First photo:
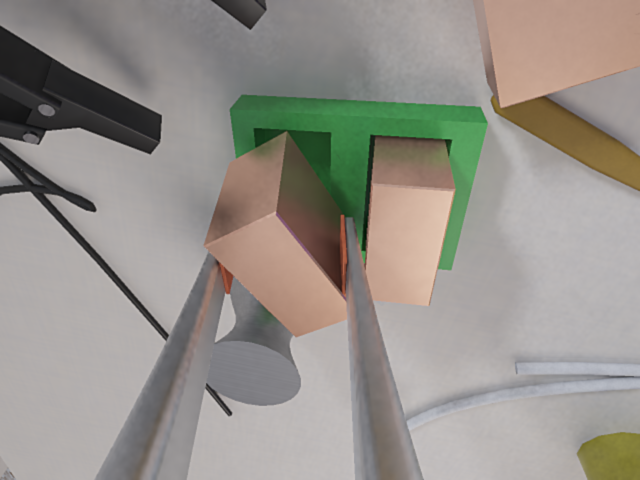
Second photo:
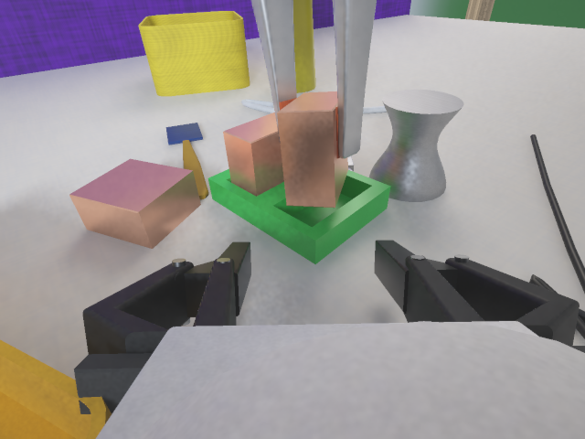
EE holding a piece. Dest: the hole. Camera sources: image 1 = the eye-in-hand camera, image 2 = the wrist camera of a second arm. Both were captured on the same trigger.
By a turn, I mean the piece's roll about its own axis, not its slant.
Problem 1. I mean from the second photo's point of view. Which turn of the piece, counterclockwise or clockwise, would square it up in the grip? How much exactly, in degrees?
30° clockwise

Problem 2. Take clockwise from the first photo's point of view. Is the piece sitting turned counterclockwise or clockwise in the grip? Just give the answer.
counterclockwise

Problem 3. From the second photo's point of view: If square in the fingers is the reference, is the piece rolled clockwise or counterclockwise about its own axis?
counterclockwise

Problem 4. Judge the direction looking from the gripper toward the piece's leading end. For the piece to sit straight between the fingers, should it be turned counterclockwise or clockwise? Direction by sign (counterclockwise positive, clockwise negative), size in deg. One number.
-30
